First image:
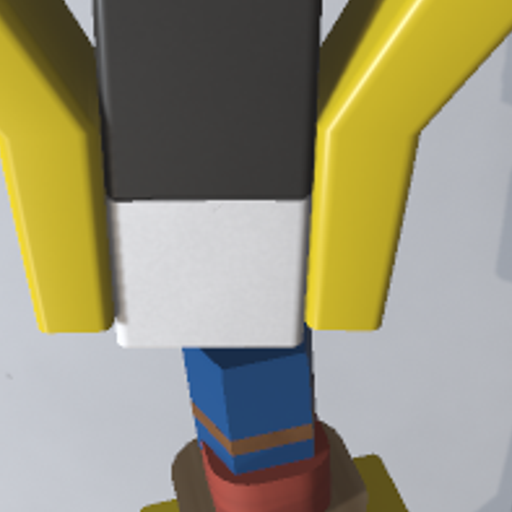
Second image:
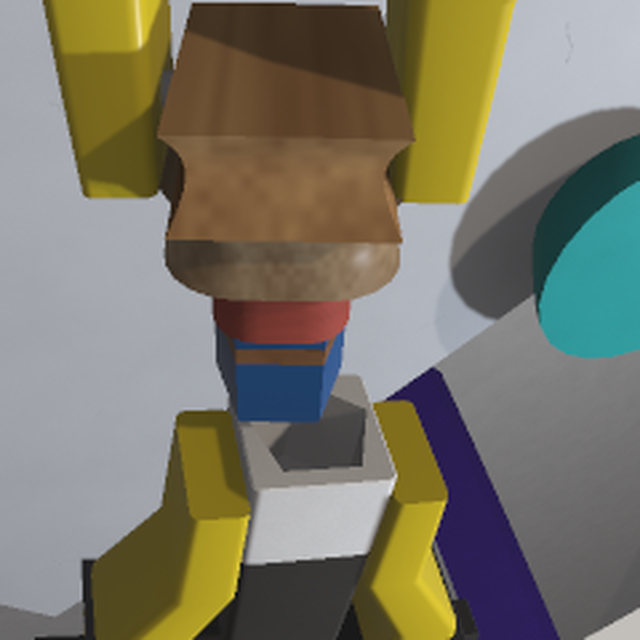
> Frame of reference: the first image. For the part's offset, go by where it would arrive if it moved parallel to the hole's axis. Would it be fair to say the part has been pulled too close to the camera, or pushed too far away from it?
pushed
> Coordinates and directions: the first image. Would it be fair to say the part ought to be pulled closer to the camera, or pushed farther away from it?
pulled
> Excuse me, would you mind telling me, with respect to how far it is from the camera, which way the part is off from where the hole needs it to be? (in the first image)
Too far from the camera
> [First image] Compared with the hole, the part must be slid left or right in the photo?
Left
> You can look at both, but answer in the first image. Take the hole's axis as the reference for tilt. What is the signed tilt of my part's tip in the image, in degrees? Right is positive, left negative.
-7°
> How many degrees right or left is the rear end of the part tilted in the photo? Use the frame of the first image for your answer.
7° right.
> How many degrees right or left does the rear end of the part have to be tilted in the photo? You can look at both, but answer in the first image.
7° left.
